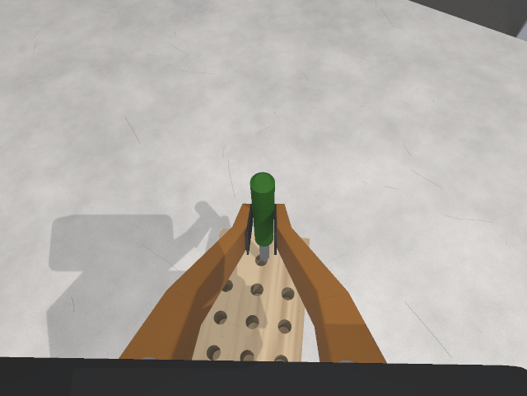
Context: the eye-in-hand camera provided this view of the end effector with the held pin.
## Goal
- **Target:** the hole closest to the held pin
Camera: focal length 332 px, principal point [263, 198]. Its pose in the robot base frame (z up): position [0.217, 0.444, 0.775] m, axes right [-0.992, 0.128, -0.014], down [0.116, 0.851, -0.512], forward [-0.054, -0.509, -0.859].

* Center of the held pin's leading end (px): [264, 261]
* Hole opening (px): [261, 260]
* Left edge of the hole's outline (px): [255, 260]
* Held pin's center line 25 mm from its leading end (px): [264, 246]
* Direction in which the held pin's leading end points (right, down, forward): [0.01, 0.51, 0.86]
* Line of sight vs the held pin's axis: 20°
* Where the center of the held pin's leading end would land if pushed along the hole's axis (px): [264, 261]
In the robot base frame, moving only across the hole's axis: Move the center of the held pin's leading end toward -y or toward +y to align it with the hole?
-y
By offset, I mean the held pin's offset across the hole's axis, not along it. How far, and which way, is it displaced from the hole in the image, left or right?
2 mm right
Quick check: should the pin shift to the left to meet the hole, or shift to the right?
It should shift to the left.
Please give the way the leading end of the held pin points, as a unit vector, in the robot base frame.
[0.00, 0.00, -1.00]
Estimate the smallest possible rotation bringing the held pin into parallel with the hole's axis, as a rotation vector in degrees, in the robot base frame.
[0, 0, 0]
